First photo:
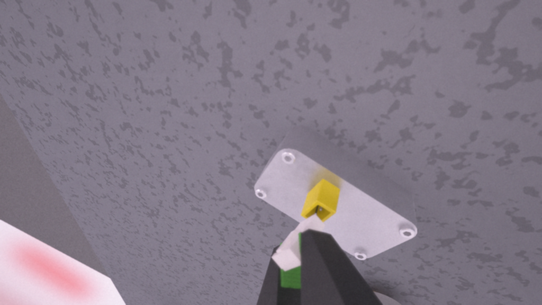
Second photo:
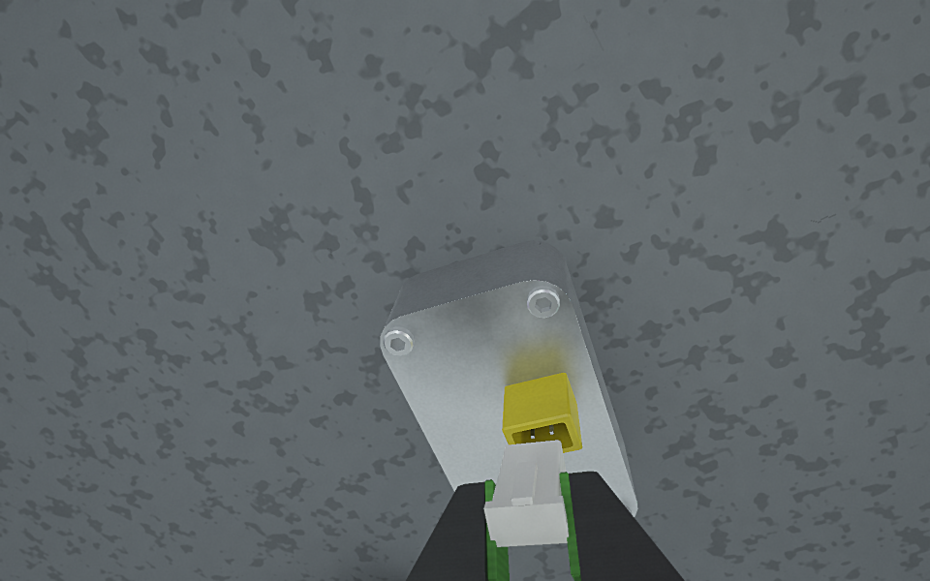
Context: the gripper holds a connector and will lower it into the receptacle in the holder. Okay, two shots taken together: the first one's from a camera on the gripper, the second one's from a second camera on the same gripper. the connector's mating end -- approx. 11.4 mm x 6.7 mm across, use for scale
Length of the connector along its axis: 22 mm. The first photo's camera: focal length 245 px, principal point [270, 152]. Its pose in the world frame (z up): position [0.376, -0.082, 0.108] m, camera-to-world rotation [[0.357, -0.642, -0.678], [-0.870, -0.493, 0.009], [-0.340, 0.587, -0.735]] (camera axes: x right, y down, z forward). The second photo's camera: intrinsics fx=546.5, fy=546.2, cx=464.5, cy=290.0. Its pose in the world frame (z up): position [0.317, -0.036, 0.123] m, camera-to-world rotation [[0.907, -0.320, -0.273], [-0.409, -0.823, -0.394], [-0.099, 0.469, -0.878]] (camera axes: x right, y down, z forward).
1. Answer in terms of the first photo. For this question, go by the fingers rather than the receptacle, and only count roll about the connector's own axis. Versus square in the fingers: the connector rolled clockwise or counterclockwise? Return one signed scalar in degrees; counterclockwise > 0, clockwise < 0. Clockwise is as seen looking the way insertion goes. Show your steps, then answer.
Across its tip, its midline runs from [307, 218] to [317, 229]
Square in the fingers, that would run from [307, 218] to [317, 229]
So it's rolled about 0°
Answer: 0
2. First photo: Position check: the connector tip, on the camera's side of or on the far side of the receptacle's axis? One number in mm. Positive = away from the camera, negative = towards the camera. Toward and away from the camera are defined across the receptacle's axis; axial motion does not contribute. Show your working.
The first photo: tip at [312, 223], receptacle at [317, 214]
The second photo: tip at [535, 457], receptacle at [542, 440]
Let g be the gap along the axis, d the offset away from the first photo's camera, and s the offset to the right in the first photo
s ≈ -1.0 mm
In the first photo it looks 4.6 mm out along the axis: 0.78 g + 0.62 d = 4.6
In the second photo it looks -1.6 mm across the axis (right is positive): -0.78 d + 0.62 s = -1.6
Solving: g = 4.9 mm, d = 1.3 mm
Answer: 1.3
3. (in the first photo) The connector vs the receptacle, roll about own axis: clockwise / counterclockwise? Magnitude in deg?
clockwise, 7 deg
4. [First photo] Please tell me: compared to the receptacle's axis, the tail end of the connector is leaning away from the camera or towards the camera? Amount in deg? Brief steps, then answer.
Tip at [312, 223]
20 mm back along its center line: [289, 256]
If it were straight, that would be at [301, 266]
The difference has a component of 3.2 px towards the camera
At about 1.31 px/mm, that's 3.2 / 1.31 = 2.4 mm
Its tail end leans asin(2.4 / 20) = 7° that way, so its tip points away from the camera
Answer: towards, 7 deg
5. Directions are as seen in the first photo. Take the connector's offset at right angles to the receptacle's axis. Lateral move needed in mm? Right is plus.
1.0 mm
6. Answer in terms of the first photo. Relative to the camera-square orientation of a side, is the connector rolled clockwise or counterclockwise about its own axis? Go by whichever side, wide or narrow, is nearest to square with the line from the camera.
clockwise
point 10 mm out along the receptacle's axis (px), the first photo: [312, 232]
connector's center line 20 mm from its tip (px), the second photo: [527, 516]
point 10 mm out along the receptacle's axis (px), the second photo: [543, 476]
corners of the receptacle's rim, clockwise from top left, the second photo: [510, 433], [564, 421], [574, 446], [520, 457]
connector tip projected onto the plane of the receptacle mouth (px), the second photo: [534, 440]
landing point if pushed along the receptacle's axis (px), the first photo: [314, 215]
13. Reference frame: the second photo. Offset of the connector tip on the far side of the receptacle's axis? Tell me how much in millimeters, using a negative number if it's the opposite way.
0.0
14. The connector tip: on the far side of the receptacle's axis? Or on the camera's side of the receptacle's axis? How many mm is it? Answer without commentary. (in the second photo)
0.0 mm
